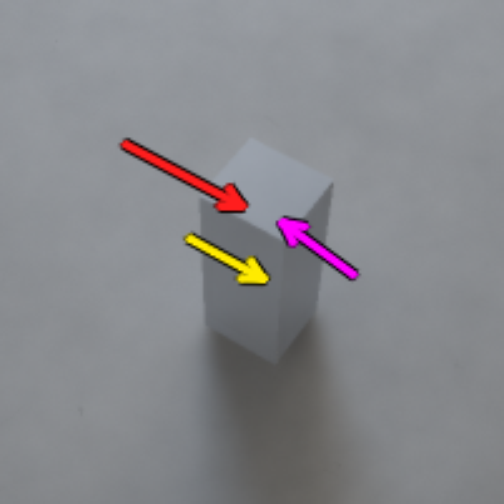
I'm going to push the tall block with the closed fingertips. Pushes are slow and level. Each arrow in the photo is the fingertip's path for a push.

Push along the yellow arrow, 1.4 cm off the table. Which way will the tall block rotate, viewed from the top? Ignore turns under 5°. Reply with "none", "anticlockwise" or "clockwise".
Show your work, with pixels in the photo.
The push goes from (189, 238) to (263, 279).
In the photo, it goes mostly right.
The center of mass is at (263, 258). Projected to the push's height, it's at (261, 294).
The push's line passes above the center of mass.
Pushing right, above the center of mass, turns it clockwise.
Answer: clockwise
